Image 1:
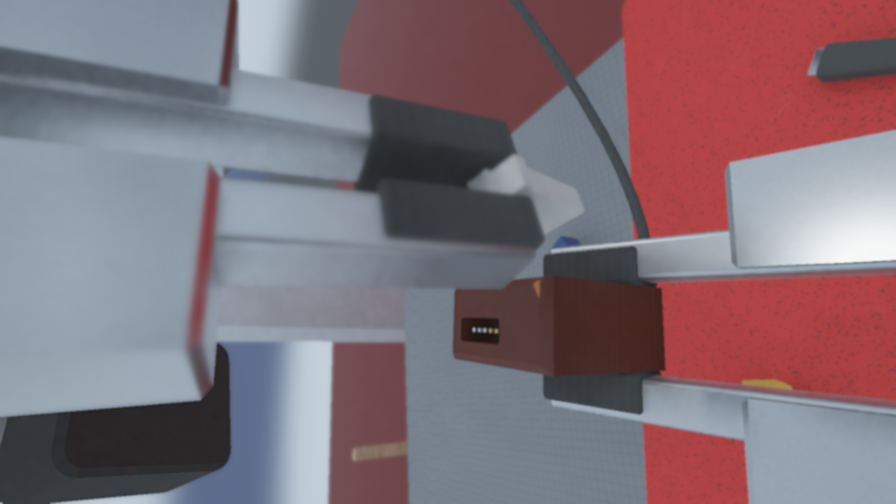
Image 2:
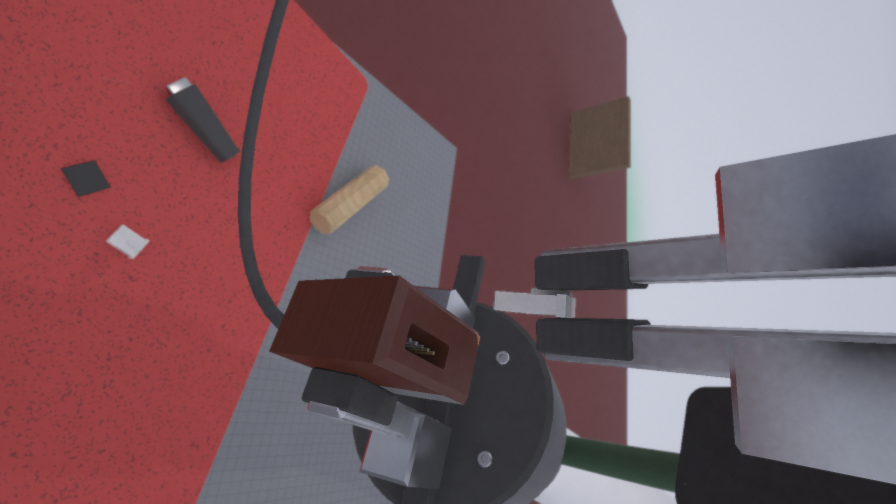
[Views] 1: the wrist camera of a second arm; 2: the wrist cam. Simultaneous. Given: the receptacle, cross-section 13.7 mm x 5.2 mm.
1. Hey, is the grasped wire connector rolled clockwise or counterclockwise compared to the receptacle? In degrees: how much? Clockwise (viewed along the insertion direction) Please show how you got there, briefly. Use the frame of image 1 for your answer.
Across its leading end, its midline runs from [544, 207] to [552, 231]
Matched to the receptacle, that would run from [548, 206] to [548, 232]
So it's rolled about 20° counterclockwise
Answer: counterclockwise, 20 degrees

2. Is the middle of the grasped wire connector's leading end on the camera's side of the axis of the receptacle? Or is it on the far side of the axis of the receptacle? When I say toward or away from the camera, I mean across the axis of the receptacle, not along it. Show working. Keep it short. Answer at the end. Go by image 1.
Image 1: leading end at [548, 219], receptacle at [478, 330]
Image 2: leading end at [501, 301], receptacle at [428, 347]
Let g be the gap along the axis, d the offset away from image 1's camera, and s the offset downward in image 1
s ≈ -21.7 mm
In image 1 it looks -11.5 mm out along the axis: 0.82 g + 0.57 d + 0.09 s = -11.5
In image 2 it looks 17.3 mm out along the axis: 0.79 g - 0.56 d - 0.24 s = 17.3
Solving: g = 1.7 mm, d = -19.2 mm
Answer: camera's side

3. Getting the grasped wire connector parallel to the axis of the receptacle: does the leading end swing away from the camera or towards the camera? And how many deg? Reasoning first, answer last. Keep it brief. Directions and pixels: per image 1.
If it were straight, the grasped wire connector would be seen about 47° from end-on
It's seen about 36° from end-on
Its back end leans 47 - 36 = 11° towards the camera, so its leading end points away from the camera
Answer: towards, 11 degrees

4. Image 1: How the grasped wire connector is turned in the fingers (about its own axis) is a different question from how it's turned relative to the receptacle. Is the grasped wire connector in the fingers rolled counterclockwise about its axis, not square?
no
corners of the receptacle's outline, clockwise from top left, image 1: [461, 317], [499, 317], [499, 345], [460, 341]
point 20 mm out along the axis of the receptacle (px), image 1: [389, 328]
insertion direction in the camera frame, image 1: [0.85, 0.11, 0.51]
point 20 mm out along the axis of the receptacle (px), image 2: [520, 354]
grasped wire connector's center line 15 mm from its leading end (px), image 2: [562, 306]
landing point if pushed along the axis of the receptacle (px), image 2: [495, 301]
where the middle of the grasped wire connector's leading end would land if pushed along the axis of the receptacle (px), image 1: [555, 220]
